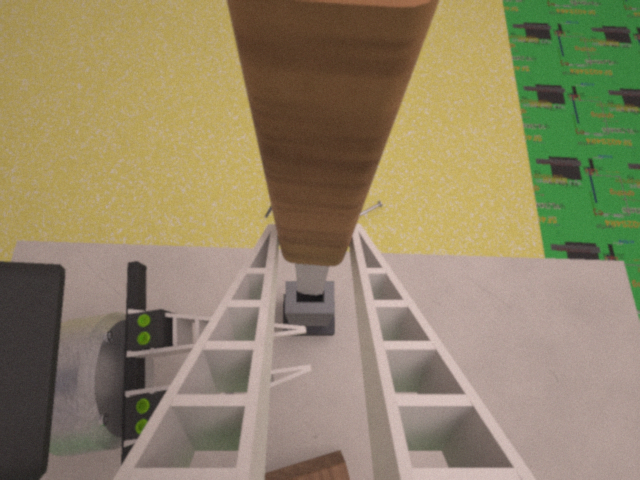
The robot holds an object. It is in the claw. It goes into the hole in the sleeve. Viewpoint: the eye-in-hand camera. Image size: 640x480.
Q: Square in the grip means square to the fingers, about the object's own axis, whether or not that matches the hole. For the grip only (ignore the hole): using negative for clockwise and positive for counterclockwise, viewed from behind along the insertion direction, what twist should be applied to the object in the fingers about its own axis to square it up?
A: 5°
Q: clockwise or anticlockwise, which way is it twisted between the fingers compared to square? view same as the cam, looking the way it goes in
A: clockwise
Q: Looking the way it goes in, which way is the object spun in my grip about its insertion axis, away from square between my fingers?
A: Clockwise
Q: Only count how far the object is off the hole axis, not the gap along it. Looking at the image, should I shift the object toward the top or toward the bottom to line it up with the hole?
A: Shift it toward the top of the image.
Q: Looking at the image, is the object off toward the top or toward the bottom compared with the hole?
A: It's off toward the bottom of the image.
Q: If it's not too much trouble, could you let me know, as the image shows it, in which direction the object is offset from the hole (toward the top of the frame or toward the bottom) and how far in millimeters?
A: Toward the bottom of the frame, 2 mm
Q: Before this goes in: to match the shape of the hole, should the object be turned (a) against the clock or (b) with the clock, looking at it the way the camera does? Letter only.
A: a
